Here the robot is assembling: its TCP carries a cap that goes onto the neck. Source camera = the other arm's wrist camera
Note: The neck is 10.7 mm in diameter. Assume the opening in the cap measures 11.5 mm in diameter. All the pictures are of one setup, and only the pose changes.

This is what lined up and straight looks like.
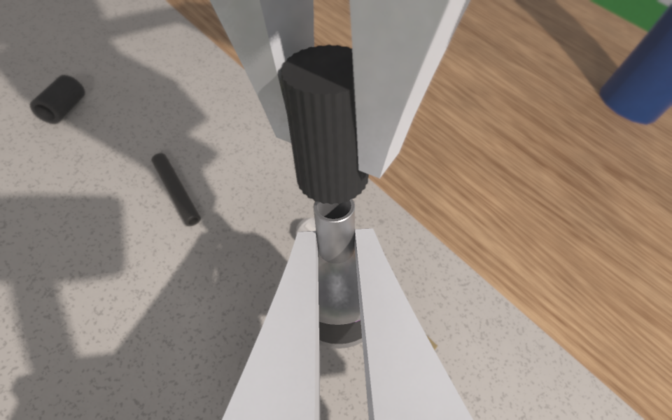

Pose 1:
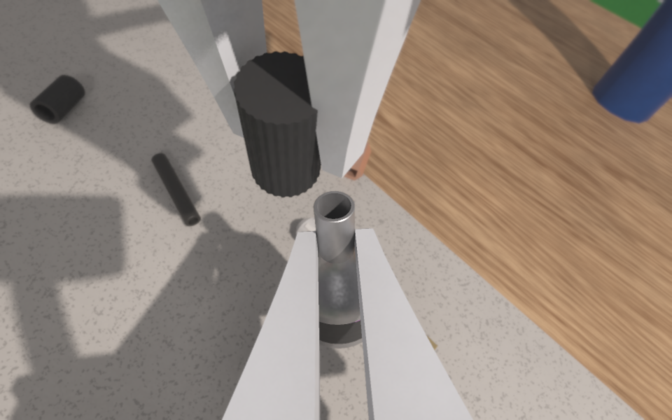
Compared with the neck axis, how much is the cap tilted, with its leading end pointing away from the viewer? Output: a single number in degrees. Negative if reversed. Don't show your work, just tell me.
16
